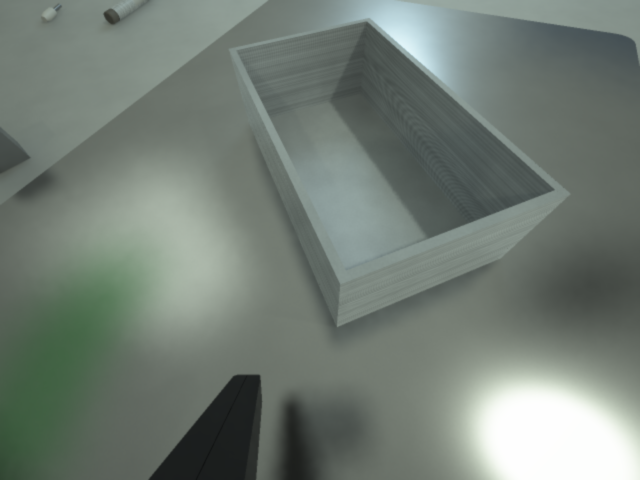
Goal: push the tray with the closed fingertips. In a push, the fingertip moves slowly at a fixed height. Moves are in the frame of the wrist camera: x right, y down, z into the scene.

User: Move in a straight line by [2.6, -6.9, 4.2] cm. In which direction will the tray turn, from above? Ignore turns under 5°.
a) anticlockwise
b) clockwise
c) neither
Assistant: a

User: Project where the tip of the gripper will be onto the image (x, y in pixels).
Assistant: [331, 182]

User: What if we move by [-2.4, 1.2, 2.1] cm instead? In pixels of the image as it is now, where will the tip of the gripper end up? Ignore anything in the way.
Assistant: [199, 387]

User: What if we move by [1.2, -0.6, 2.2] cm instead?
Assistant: [294, 339]

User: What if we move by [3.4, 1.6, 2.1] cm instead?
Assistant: [353, 398]

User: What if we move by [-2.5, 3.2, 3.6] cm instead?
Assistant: [212, 415]

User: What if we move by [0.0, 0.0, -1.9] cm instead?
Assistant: [230, 424]

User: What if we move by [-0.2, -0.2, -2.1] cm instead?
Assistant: [218, 424]

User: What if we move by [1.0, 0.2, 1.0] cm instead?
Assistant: [287, 376]
